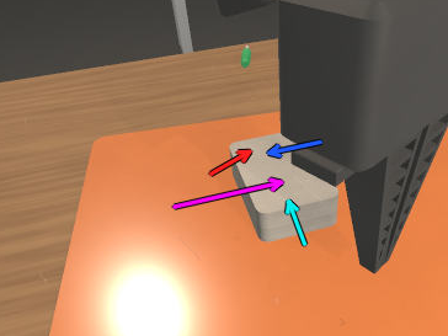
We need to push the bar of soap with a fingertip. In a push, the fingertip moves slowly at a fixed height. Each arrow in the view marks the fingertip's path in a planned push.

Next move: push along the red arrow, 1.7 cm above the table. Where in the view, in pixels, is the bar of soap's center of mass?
[280, 181]

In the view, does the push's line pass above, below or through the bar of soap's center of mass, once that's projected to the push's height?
Above it

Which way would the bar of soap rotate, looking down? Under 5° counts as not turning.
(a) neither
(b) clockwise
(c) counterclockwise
b
